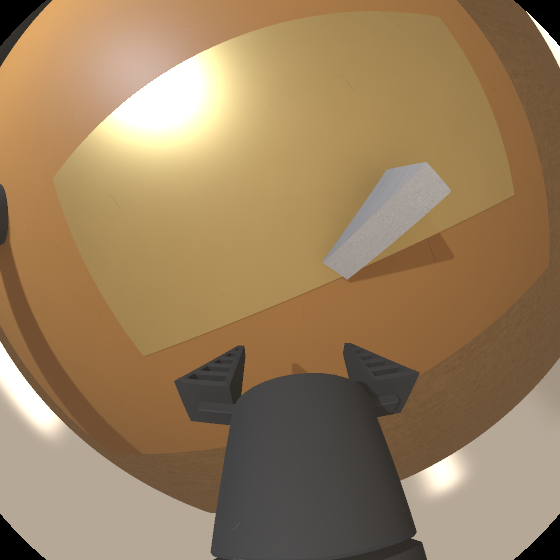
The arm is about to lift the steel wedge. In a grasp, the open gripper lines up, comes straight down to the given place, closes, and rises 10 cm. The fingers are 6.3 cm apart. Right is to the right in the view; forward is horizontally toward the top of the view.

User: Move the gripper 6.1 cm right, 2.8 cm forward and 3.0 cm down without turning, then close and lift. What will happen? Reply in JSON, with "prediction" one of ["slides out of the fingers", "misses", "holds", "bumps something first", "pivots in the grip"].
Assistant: {"prediction": "misses"}
